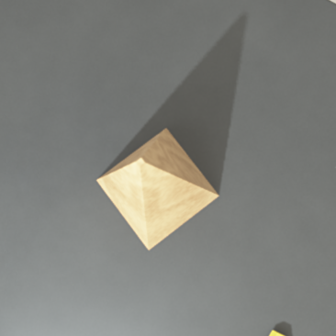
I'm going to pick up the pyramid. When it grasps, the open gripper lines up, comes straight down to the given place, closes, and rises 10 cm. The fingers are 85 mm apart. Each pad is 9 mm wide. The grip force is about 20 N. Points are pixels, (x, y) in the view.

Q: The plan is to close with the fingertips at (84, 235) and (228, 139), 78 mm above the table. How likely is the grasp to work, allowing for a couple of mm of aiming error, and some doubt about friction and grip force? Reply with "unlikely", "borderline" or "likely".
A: borderline
